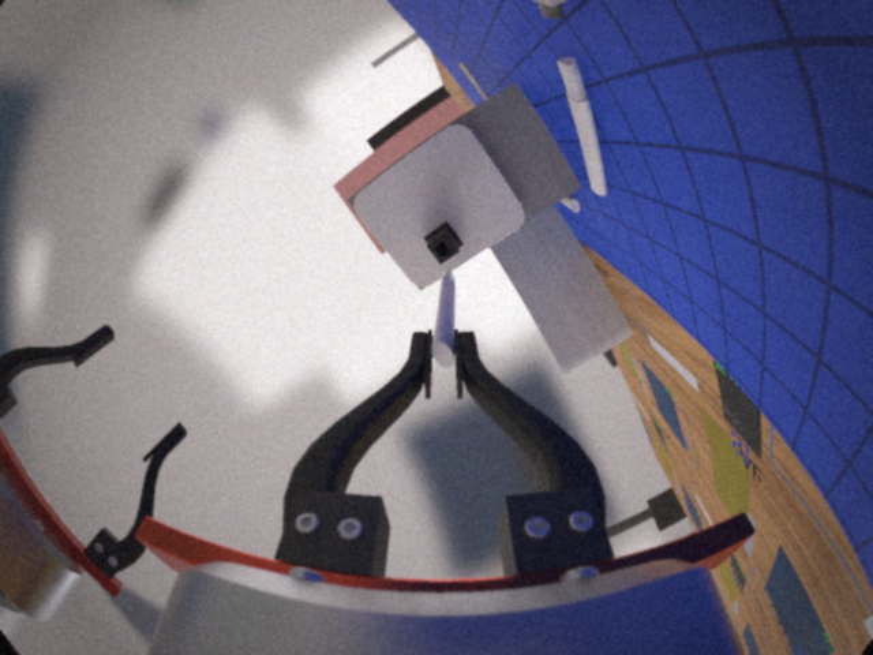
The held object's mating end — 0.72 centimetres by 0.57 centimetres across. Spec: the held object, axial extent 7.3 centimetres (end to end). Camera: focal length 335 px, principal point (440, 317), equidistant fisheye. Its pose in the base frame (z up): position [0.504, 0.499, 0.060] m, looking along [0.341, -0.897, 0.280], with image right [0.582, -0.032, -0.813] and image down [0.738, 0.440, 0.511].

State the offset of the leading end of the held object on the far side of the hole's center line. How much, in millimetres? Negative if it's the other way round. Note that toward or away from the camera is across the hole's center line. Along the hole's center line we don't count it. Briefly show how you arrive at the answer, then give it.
Tip at (449, 274), hole at (443, 249)
Gap along the axis ≈ 2.2 mm
Pushed straight in, it lands at (449, 273)
Its miss has a component of 23.7 px further from the camera
Scale that way ≈ 1.82 px/mm
Offset = 23.7 / 1.82 = 13.0 mm
Final answer: 13.0
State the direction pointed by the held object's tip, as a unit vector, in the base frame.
[-0.02, -1.00, -0.05]
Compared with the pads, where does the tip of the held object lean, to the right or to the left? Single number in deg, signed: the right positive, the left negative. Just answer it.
3
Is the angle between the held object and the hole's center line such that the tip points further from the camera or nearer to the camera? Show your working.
Tip at (449, 274)
50 mm back along its center line: (445, 320)
If it were straight, that would be at (450, 317)
The difference has a component of 3.5 px further from the camera
At about 2.3 px/mm, that's 3.5 / 2.3 = 1.5 mm
Its rear end leans asin(1.5 / 50) = 2° that way, so its tip points nearer to the camera
Final answer: Nearer
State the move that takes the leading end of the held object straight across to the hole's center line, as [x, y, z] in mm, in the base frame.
[-12.7, 0.2, -4.7]
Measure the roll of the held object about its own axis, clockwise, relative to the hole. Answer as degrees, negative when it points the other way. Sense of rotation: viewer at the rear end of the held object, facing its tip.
11
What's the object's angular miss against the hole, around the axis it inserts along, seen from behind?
11 degrees clockwise
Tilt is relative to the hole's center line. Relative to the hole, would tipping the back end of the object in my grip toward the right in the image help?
Yes
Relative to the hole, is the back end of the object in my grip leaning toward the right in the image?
No
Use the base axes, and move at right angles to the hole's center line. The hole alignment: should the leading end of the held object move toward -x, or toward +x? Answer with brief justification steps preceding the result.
Move to the right ≈ -3.7 mm, along [0.59, -0.01, -0.81]
Move further from the camera ≈ -13.0 mm, along [0.81, -0.01, 0.59]
x: -3.7 × 0.59 + -13.0 × 0.81 = -12.7 mm
Final answer: -x
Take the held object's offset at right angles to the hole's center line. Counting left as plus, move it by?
3.7 mm
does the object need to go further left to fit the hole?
yes
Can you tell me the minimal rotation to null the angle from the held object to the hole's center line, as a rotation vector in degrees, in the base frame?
[-3, 0, 0]
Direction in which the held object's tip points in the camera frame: [0.06, -0.48, 0.88]
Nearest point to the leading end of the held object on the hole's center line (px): (443, 250)
